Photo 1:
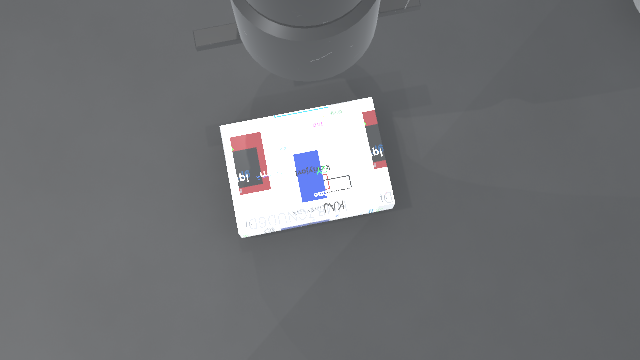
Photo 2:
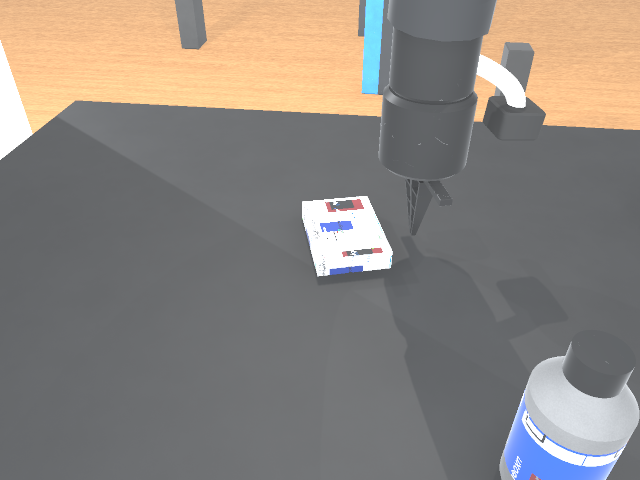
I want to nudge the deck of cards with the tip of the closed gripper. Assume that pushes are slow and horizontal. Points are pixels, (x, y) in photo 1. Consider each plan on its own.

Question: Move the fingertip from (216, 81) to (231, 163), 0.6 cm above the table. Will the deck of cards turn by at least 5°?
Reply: Yes.

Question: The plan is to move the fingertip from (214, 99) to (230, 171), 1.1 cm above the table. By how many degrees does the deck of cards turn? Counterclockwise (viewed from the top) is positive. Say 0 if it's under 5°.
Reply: 22

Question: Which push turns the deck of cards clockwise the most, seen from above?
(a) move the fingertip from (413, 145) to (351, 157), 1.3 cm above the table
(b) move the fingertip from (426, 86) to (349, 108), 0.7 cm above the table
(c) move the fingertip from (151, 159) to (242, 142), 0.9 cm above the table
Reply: (c)

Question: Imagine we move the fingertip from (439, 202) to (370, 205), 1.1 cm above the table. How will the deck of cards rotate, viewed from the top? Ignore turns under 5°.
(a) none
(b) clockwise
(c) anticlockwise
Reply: b

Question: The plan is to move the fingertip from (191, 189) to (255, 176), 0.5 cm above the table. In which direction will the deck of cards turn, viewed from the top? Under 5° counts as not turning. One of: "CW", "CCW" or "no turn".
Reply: no turn

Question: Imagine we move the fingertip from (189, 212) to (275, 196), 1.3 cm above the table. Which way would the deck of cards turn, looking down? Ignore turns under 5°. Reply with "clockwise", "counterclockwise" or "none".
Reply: counterclockwise

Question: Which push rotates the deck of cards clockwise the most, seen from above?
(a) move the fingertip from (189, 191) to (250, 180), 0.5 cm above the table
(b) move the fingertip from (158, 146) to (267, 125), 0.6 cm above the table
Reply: (b)

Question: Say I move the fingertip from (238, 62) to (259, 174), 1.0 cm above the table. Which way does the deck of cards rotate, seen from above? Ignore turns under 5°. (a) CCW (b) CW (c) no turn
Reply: a

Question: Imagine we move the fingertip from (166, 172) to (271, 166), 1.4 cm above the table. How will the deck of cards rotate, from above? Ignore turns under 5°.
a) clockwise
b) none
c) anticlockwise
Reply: b

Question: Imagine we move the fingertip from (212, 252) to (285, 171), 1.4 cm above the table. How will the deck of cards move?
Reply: It slides along with almost no turn.

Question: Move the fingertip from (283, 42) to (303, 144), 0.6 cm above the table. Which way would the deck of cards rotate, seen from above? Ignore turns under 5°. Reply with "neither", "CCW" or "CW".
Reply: neither

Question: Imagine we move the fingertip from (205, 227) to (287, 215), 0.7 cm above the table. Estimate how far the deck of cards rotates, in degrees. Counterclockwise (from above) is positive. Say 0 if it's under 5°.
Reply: 19
